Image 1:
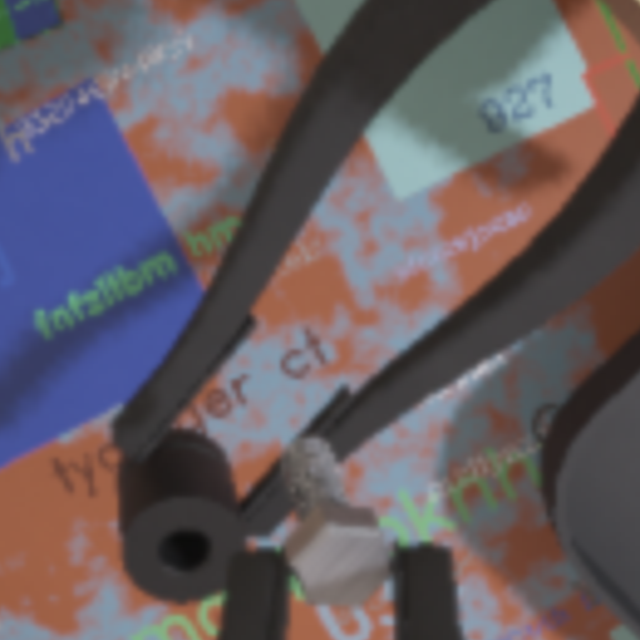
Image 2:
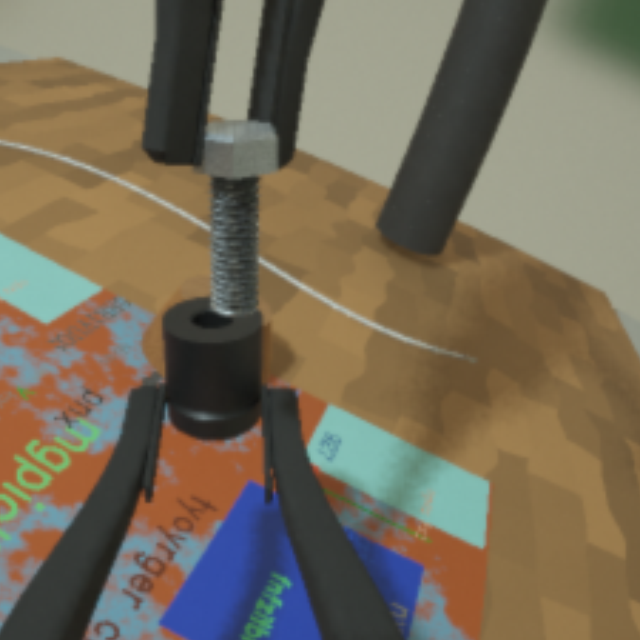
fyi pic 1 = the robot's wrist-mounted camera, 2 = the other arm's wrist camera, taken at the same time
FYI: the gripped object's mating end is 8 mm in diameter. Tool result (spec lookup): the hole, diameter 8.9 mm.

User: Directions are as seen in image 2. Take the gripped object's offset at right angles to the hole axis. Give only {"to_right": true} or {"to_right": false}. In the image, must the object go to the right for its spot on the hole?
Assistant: {"to_right": false}

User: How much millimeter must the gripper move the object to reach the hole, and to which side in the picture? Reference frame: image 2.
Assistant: 4.3 mm to the left

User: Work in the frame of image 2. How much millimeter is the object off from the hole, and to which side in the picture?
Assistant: 4.3 mm to the right

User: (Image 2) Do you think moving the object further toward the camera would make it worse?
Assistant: Yes

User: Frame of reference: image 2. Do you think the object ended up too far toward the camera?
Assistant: Yes

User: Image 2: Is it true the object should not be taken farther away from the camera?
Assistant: No
